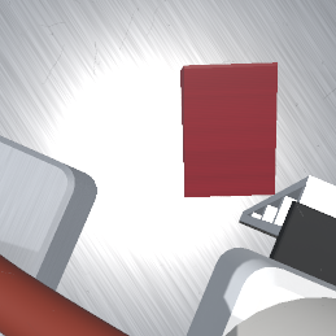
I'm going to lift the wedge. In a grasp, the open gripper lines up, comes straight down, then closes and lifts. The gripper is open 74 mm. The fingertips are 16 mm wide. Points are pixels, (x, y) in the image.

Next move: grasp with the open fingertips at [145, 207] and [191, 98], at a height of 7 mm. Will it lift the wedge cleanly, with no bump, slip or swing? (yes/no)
no
